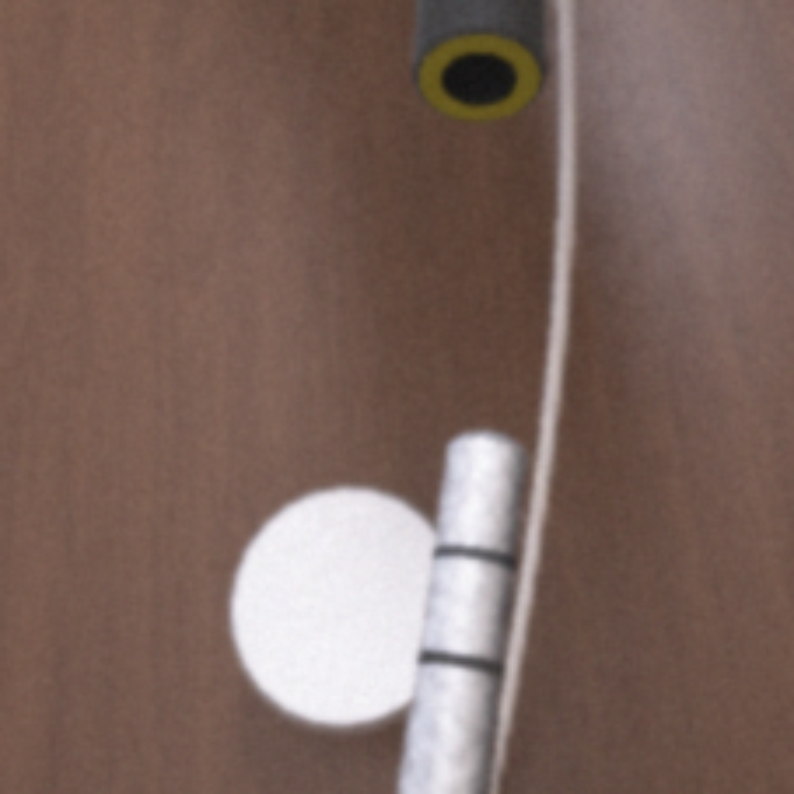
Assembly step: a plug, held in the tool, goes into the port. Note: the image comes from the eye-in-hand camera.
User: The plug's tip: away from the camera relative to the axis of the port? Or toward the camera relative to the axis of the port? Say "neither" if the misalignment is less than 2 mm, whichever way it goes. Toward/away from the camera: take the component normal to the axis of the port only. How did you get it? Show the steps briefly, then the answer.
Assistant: Leading end at (489, 441), port at (479, 79)
Gap along the axis ≈ 31.5 mm
Pushed straight in, it lands at (494, 132)
Its miss has a component of 52.2 px away from the camera
Scale that way ≈ 7.56 px/mm
Offset = 52.2 / 7.56 = 6.9 mm
=> away
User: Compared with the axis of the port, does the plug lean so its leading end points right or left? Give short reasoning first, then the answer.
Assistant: Leading end at (489, 441)
20 mm back along its center line: (455, 709)
If it were straight, that would be at (485, 710)
The difference has a component of 30.7 px left
At about 14.42 px/mm, that's 30.7 / 14.42 = 2.1 mm
Its back end leans asin(2.1 / 20) = 6° that way, so its leading end points right
=> right
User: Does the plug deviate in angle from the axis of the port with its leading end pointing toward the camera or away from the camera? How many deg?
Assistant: toward, 5°
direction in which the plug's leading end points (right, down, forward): [0.16, -0.90, 0.40]
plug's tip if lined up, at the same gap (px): (470, 403)
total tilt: 8°
